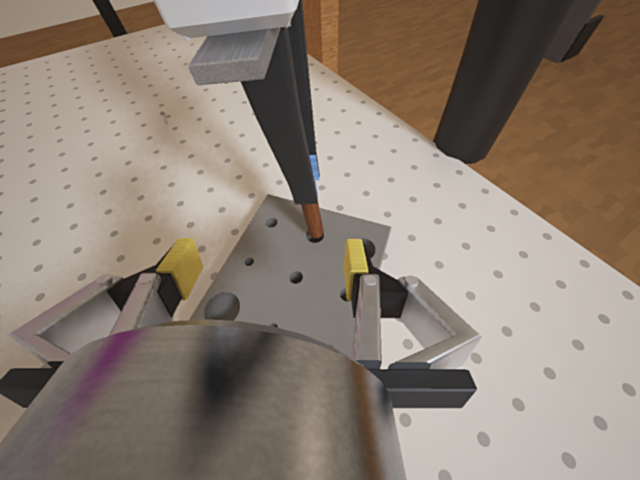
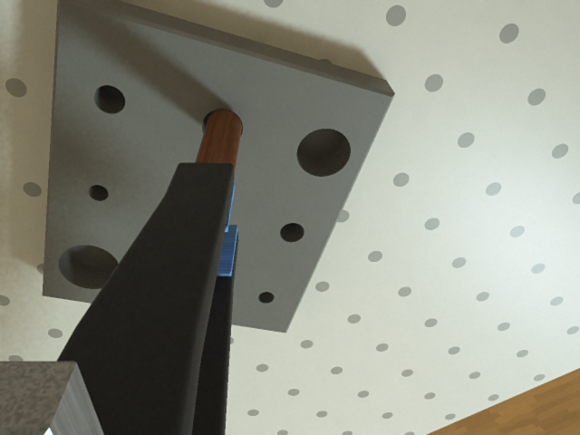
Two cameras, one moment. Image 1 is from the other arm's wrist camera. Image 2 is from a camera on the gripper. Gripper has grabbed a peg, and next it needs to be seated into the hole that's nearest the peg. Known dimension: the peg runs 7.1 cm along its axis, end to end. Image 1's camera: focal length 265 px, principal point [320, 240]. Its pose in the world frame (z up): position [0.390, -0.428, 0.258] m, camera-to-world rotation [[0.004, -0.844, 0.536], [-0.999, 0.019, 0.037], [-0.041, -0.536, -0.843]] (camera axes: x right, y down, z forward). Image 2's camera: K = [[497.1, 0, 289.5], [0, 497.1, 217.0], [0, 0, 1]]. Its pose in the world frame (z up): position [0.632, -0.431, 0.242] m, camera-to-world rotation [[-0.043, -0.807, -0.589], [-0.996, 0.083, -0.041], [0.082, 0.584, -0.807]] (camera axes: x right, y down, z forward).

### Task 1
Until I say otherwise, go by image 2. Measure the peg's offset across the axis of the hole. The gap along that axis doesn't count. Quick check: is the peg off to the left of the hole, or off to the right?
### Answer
It's off to the right.

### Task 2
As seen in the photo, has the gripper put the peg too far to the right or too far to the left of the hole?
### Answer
It has put it too far to the right.

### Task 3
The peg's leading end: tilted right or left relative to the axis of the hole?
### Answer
Right

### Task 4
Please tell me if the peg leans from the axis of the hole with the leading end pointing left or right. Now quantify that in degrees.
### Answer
Right, 4°

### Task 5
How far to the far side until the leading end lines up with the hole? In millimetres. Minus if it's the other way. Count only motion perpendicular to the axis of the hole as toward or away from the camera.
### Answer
+2

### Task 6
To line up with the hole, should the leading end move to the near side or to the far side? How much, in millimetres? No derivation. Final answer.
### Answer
Far side, 2 mm
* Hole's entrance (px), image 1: [315, 235]
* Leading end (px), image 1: [316, 231]
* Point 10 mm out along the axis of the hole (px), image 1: [314, 229]
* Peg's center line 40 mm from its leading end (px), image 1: [310, 205]
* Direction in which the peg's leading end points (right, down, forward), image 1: [0.12, 0.54, 0.84]
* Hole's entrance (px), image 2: [222, 127]
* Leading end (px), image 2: [224, 126]
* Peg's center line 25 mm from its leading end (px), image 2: [218, 153]
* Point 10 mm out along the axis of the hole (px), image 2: [221, 138]
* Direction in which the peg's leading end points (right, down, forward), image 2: [-0.01, -0.59, 0.81]
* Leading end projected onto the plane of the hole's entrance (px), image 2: [224, 123]
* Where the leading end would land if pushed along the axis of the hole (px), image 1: [316, 233]

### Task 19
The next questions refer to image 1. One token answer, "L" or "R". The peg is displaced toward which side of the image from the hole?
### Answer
R

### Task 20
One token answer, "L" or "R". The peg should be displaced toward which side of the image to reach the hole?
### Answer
L
